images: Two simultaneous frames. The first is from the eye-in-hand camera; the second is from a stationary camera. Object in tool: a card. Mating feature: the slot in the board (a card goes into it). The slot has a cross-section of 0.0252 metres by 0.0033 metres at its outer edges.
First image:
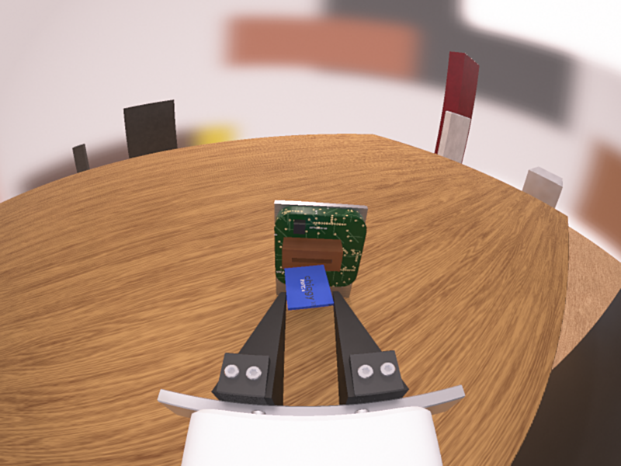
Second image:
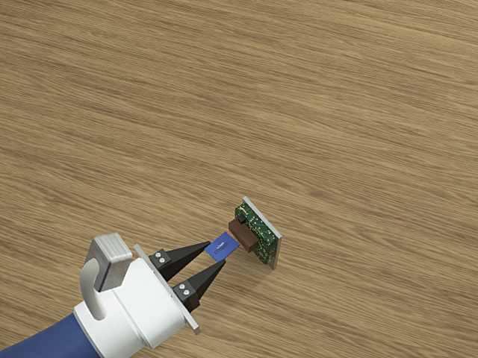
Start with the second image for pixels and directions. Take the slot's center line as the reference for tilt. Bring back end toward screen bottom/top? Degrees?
Toward screen top, 7°
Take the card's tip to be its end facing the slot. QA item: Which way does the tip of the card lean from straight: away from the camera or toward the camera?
The tip leans 2° away from the camera.
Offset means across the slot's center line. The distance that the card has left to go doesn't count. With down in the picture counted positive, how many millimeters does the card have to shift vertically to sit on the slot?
3.6 mm
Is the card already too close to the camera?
No
